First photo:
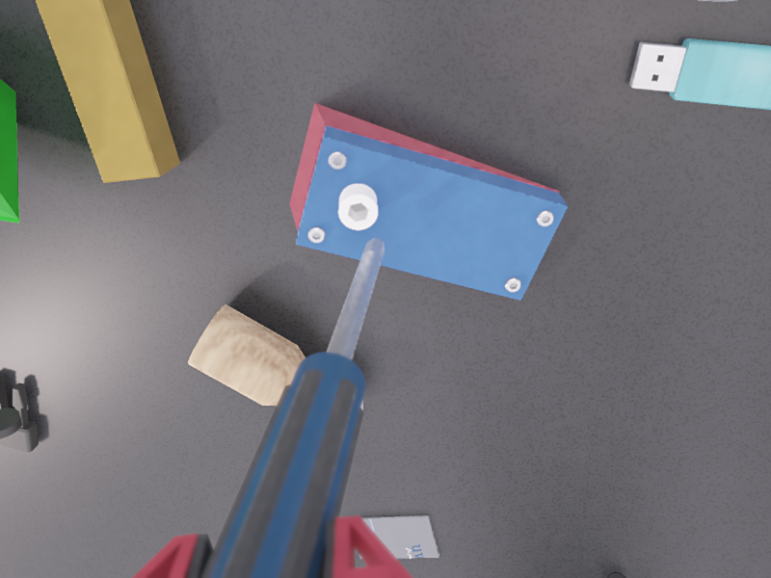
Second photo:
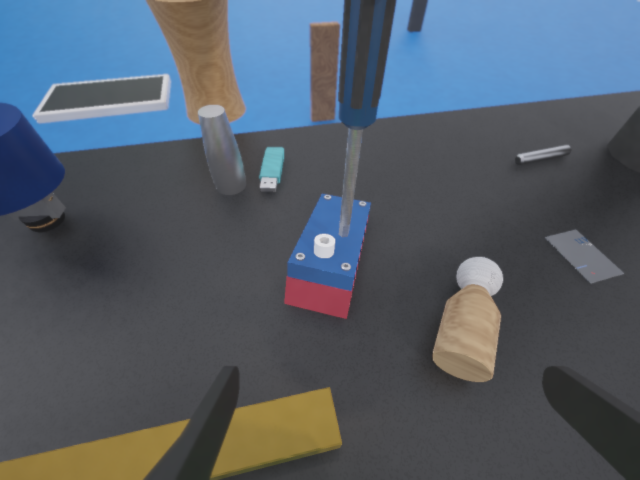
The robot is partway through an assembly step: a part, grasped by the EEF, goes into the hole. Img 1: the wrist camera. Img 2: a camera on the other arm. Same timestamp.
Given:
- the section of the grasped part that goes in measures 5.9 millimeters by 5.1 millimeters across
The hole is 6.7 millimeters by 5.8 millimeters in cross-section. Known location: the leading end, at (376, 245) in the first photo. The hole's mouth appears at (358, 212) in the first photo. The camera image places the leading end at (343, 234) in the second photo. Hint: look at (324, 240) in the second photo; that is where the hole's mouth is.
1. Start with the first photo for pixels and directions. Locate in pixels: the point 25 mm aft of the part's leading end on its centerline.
(363, 284)
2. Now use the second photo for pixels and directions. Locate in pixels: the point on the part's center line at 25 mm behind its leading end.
(347, 200)
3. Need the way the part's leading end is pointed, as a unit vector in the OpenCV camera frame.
[-0.02, 0.67, 0.75]
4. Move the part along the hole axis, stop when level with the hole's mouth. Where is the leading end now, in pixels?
(343, 235)
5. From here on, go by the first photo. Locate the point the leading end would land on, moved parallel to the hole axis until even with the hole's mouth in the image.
(375, 244)
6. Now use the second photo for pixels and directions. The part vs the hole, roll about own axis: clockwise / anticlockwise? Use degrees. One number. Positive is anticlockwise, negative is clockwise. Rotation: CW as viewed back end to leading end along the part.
+23
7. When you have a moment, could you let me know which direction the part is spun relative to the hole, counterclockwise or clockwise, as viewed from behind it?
Counterclockwise
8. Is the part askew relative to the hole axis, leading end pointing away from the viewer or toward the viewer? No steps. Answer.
away
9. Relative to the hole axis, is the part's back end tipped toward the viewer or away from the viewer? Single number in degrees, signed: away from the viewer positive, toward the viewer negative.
-10
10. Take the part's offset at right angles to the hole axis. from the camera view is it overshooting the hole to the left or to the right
to the right
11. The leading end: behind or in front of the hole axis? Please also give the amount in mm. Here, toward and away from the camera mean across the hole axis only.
6.9 mm behind
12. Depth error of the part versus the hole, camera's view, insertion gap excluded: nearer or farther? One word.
farther
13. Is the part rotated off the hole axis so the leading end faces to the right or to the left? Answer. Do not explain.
right
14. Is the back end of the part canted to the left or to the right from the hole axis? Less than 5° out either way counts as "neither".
neither
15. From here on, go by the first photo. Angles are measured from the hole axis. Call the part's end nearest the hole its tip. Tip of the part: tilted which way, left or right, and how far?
9° to the right
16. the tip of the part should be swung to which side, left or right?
left
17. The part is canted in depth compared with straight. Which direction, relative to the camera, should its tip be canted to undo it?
Toward the camera
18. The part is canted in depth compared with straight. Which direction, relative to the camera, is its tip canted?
Away from the camera
